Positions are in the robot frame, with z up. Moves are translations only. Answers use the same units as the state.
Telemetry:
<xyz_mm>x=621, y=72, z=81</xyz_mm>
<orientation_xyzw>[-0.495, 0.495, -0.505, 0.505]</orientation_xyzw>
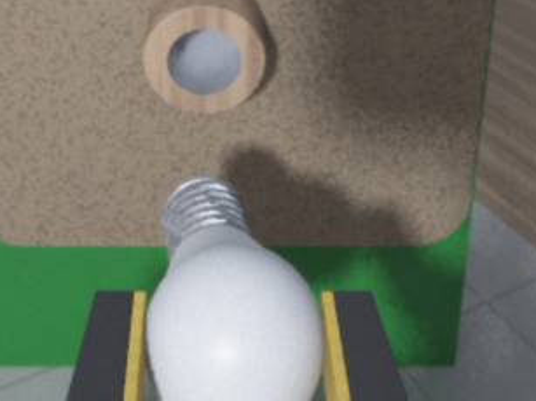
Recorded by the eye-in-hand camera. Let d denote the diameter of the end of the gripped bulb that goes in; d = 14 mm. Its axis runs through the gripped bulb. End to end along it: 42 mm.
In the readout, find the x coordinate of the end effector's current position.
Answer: 621
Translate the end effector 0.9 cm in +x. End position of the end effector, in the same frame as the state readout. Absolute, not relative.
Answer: x=630, y=72, z=81
